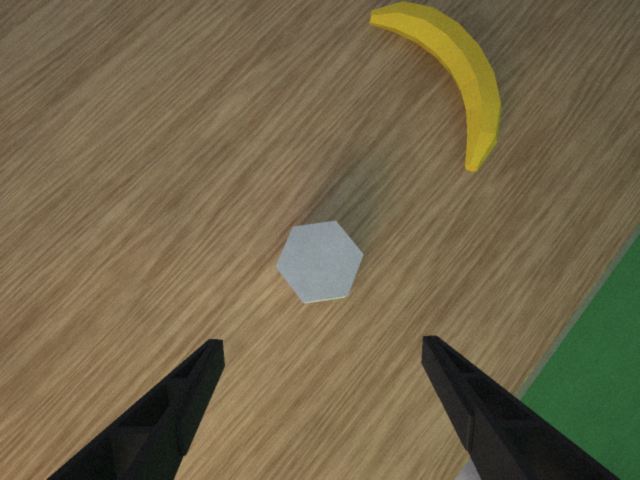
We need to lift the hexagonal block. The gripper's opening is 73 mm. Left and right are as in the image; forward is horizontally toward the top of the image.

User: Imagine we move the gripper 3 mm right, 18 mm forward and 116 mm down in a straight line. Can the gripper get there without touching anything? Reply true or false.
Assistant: true
